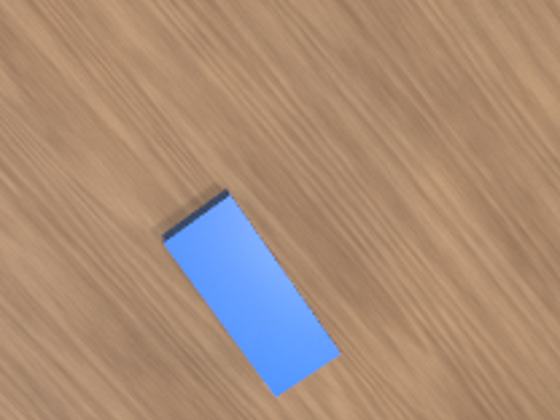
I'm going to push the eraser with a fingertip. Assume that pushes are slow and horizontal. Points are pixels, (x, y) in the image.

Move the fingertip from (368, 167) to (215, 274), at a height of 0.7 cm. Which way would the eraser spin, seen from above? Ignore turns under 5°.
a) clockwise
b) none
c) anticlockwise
c
